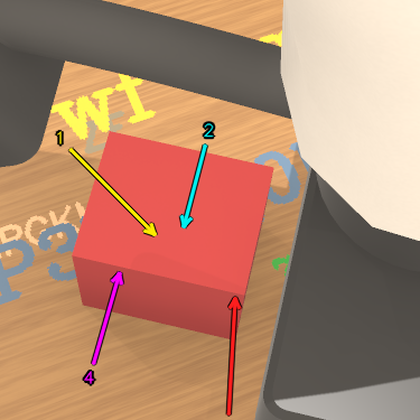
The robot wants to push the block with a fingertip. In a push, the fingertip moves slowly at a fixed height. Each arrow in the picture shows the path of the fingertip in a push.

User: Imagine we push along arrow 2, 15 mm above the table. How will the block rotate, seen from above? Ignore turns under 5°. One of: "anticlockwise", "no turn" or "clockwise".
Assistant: no turn
